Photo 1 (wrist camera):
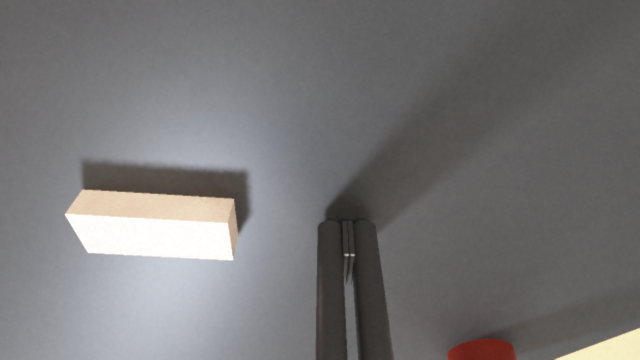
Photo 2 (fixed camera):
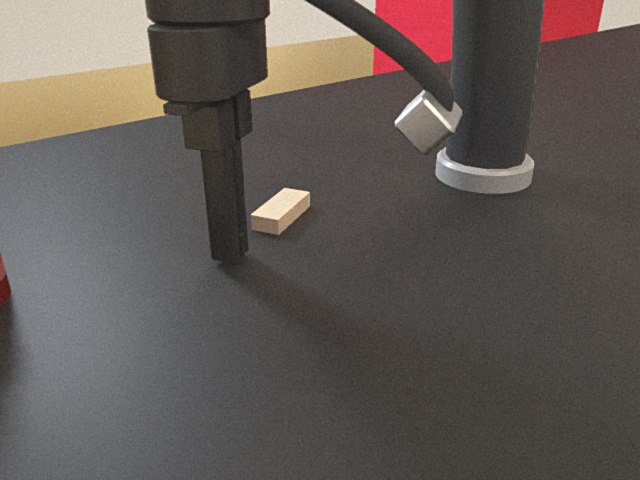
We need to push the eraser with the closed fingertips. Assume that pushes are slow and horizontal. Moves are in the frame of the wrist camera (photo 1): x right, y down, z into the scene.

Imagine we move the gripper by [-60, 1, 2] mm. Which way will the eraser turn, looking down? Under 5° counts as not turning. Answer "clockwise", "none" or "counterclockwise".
clockwise

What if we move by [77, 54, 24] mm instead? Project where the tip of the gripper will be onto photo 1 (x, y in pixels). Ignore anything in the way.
[497, 337]

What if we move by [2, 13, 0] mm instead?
[349, 267]

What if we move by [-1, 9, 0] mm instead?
[343, 256]

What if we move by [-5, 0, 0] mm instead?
[333, 236]
